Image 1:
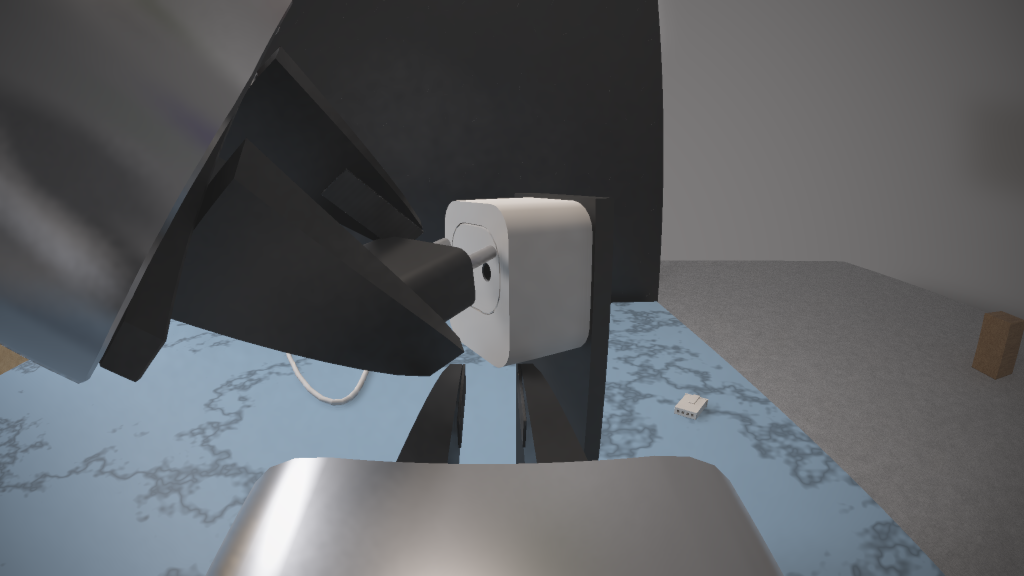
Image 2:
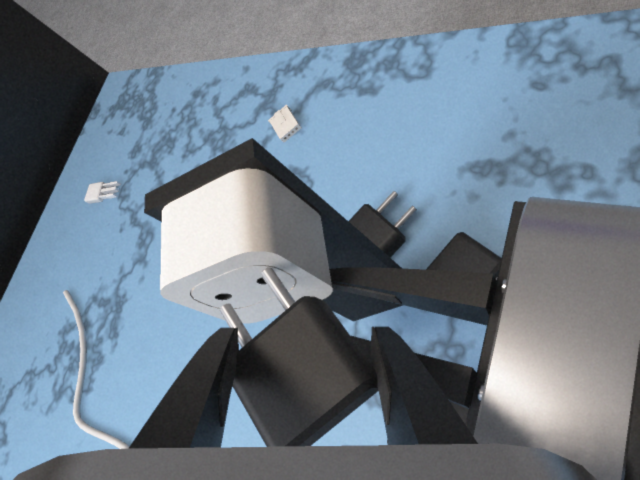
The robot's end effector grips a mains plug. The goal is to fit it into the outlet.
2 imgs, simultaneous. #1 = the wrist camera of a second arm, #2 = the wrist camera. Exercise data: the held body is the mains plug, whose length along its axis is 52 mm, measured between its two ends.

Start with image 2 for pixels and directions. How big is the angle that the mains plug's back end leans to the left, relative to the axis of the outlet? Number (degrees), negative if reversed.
-25

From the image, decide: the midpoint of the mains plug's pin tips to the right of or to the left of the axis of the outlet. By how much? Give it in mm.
0 mm

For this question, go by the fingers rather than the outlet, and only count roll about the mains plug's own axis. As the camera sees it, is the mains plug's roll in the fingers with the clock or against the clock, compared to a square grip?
against the clock

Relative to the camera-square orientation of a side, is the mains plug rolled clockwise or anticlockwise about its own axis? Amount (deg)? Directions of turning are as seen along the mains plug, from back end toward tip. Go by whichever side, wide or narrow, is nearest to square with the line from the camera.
anticlockwise, 18 degrees

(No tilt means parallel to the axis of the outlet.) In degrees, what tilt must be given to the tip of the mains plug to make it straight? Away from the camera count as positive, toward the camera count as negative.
-5°

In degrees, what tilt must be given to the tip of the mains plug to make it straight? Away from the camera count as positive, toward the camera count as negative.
-5°

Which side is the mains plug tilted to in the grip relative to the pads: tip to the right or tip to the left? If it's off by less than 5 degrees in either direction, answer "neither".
left

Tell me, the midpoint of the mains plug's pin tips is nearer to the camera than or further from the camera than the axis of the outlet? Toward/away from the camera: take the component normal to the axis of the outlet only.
nearer

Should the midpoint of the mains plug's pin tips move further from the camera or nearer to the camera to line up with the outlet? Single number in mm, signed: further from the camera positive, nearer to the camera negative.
+11

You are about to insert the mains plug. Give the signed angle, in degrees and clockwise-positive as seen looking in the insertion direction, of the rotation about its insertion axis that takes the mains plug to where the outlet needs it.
-5°

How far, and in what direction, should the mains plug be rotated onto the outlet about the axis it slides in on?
5 degrees counterclockwise

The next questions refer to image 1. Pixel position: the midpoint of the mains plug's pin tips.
(468,247)

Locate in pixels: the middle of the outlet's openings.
(473,267)

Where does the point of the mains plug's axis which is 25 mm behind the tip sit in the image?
(413,274)

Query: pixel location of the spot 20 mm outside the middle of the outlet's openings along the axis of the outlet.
(418,274)

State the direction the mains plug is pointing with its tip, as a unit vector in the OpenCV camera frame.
[0.58, -0.37, 0.73]

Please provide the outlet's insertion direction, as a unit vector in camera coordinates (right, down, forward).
[0.86, -0.13, 0.49]

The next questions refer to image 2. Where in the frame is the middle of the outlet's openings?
(244,288)

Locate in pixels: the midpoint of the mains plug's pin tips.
(245,288)

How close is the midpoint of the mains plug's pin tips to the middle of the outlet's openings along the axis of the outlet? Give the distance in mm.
5 mm

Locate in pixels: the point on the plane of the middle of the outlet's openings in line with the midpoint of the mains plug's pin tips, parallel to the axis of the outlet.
(244,276)

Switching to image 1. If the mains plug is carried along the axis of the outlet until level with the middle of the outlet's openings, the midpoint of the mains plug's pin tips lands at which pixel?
(481,245)

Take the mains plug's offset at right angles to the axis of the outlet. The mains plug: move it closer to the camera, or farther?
Farther

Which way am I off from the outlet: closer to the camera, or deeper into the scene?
Closer to the camera.
